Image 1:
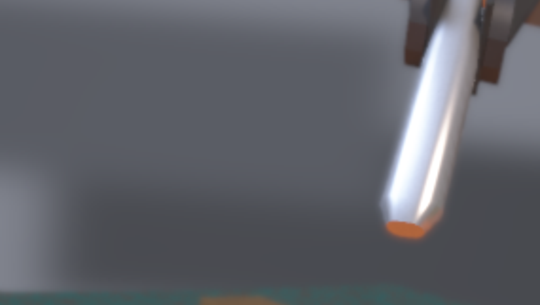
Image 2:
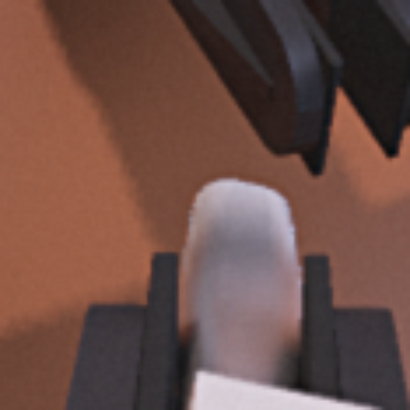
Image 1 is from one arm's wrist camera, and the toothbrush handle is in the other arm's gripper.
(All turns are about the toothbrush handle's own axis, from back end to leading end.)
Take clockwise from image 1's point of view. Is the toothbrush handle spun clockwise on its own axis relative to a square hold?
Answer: No
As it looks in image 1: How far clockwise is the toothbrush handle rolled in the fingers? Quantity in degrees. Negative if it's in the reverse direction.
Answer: -13
